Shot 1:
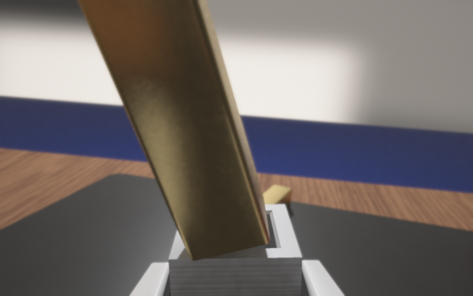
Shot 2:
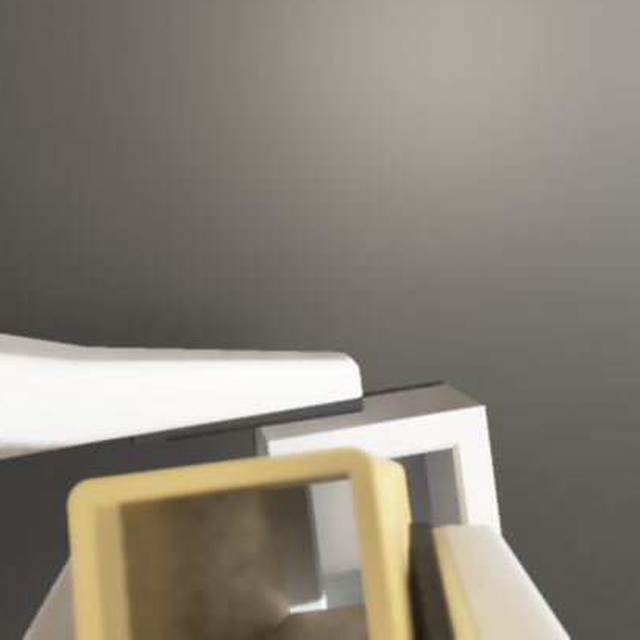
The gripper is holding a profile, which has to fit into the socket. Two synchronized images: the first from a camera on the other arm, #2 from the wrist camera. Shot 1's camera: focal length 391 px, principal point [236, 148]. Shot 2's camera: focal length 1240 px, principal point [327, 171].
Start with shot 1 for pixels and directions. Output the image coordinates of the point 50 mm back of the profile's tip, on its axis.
[162, 36]

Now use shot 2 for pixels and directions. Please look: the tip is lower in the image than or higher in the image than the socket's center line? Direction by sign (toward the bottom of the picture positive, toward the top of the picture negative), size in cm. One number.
-0.04

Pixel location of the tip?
[342, 542]

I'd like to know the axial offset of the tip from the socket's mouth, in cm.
0.46 cm

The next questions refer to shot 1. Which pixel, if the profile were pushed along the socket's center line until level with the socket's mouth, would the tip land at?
[229, 242]

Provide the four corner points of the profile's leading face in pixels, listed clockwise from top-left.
[195, 211], [263, 195], [270, 243], [189, 262]

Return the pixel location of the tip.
[229, 225]

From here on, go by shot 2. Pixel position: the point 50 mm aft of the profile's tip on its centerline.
[308, 568]

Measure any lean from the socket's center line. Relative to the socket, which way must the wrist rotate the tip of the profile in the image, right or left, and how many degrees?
Left, 14 degrees

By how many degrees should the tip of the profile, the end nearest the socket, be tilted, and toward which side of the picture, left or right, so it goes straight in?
14° to the left

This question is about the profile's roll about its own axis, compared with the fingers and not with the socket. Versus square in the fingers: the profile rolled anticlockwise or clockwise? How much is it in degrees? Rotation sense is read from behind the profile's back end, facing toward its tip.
Anticlockwise, 5 degrees

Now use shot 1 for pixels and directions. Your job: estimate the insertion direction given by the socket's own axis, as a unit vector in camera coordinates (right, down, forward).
[0.01, 0.97, 0.26]

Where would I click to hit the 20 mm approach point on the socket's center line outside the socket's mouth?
[234, 159]

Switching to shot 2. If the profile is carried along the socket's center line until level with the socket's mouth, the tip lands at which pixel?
[336, 533]

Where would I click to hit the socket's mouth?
[392, 533]

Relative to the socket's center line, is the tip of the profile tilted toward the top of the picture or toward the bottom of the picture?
Down

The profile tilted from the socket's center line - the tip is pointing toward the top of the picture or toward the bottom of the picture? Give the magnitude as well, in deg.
Down, 13 degrees

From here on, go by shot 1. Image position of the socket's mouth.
[235, 227]
